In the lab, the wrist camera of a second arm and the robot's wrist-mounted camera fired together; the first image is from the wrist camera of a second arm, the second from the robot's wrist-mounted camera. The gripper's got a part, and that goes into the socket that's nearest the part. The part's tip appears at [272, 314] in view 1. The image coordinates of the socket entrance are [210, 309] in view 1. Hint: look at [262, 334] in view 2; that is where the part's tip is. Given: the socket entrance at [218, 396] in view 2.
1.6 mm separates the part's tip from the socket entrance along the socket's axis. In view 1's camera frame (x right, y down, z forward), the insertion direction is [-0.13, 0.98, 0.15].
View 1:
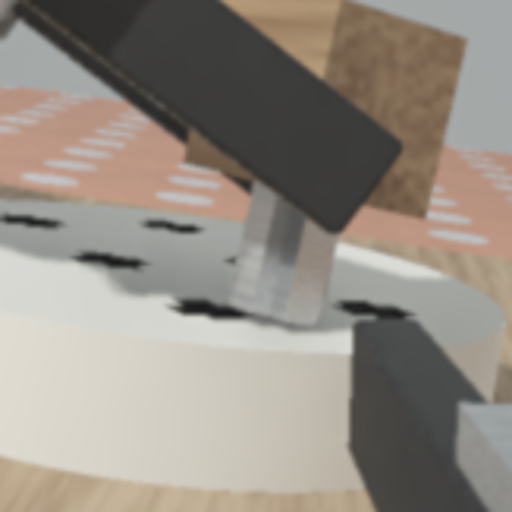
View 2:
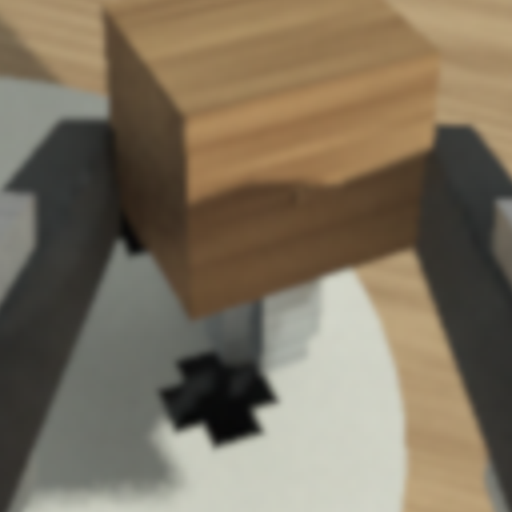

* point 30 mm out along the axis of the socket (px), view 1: [233, 135]
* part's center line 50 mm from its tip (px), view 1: [340, 21]
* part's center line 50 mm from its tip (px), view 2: [267, 35]
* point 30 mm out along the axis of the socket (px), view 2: [239, 245]
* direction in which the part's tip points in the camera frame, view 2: [-0.03, 0.85, 0.53]
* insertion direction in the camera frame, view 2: [-0.12, 0.78, 0.61]
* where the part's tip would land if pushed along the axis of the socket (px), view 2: [261, 342]
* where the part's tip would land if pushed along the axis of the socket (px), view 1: [271, 323]
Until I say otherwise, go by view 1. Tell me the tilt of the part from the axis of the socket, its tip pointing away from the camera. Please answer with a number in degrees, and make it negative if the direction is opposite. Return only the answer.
-6
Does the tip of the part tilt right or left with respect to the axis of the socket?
left
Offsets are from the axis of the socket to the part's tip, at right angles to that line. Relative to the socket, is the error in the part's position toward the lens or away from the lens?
Toward the lens
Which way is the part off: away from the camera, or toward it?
toward
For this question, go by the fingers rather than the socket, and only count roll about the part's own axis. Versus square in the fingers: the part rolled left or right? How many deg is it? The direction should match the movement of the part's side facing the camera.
right, 26°
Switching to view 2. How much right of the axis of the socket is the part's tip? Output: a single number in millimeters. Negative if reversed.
+4.8
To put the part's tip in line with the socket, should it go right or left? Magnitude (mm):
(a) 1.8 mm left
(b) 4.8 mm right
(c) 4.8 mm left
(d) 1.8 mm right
c
